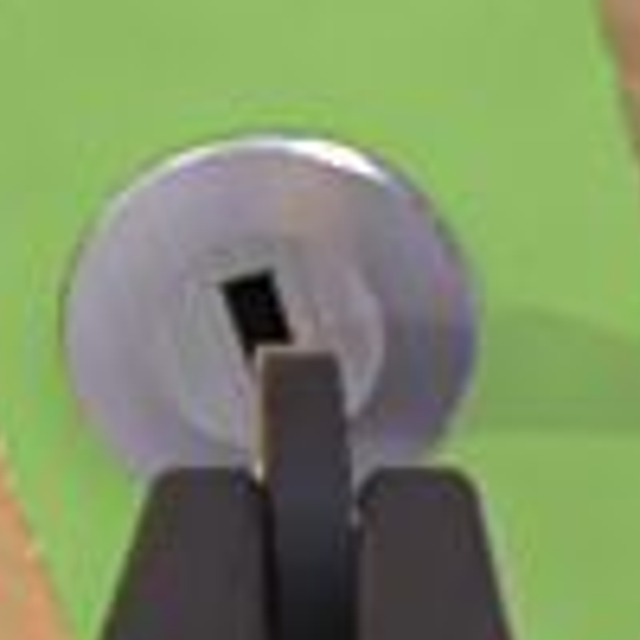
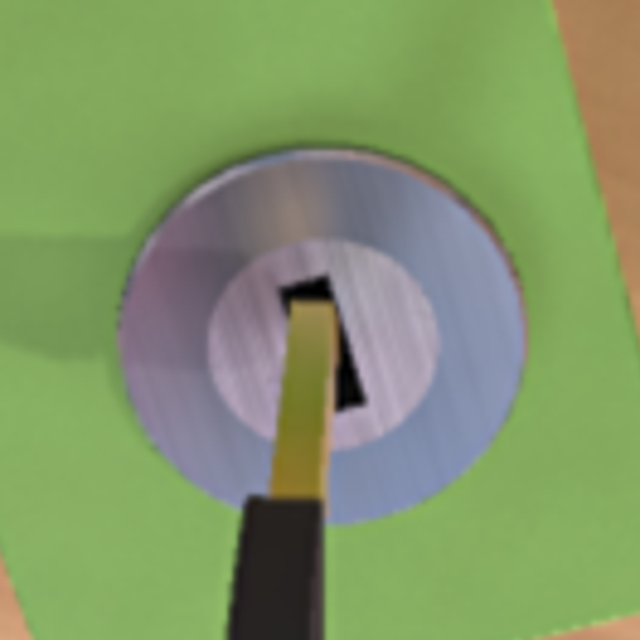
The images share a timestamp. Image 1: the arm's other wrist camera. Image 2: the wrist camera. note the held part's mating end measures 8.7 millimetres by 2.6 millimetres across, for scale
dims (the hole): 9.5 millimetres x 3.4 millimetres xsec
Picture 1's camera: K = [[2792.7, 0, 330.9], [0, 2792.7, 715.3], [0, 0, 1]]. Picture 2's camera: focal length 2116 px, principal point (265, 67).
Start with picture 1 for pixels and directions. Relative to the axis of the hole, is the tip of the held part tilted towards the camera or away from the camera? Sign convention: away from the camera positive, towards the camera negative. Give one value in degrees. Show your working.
If it were straight, the held part would be seen about 23° from end-on
It's seen about 16° from end-on
Its tail end leans 23 - 16 = 7° towards the camera, so its tip points away from the camera
Final answer: 7
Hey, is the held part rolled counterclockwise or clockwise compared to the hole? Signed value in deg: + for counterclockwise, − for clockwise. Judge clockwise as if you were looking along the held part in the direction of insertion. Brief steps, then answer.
Across its tip, its midline runs from (254, 384) to (296, 383)
Matched to the hole, that would run from (255, 389) to (295, 377)
So it's rolled about 16° clockwise
Final answer: -16
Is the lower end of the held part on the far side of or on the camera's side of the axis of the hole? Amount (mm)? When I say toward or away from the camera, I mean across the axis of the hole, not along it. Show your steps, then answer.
Picture 1: tip at (275, 383), hole at (267, 342)
Picture 2: tip at (315, 337), hole at (323, 346)
Let g be the gap along the axis, d the offset away from picture 1's camera, and s the offset to the right in picture 1
s ≈ 0.7 mm
In picture 1 it looks 2.5 mm out along the axis: 0.38 g + 0.92 d = 2.5
In picture 2 it looks -0.6 mm out along the axis: 0.42 g - 0.9 d - 0.14 s = -0.6
Solving: g = 2.5 mm, d = 1.7 mm
Final answer: 1.7 mm to the far side
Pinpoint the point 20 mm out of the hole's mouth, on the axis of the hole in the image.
(255, 478)
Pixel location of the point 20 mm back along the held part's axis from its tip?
(290, 479)
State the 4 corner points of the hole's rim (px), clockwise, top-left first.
(218, 281), (270, 267), (314, 402), (263, 416)
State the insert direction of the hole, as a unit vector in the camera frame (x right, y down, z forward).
[0.01, -0.50, 0.86]
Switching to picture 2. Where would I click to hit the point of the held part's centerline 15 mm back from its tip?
(301, 480)
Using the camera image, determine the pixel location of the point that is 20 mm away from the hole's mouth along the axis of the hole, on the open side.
(332, 499)
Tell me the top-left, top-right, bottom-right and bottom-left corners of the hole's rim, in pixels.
(276, 287), (328, 273), (368, 404), (317, 417)
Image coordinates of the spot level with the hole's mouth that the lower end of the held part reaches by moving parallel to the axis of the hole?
(314, 321)
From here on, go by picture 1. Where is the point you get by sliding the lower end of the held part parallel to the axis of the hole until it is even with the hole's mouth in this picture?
(276, 368)
